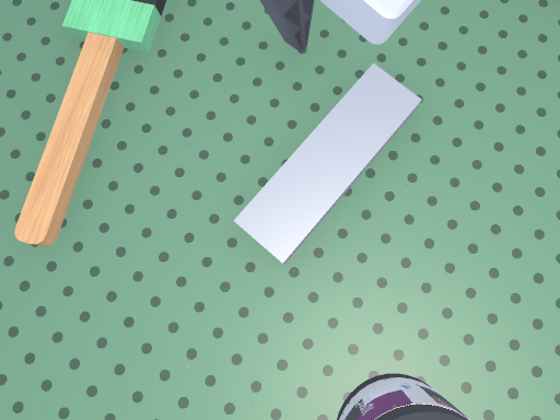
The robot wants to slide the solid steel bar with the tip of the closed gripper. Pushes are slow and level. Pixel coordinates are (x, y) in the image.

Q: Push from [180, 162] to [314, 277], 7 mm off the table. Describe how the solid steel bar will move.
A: It slides, and turns counterclockwise by about 40° (seen from above).
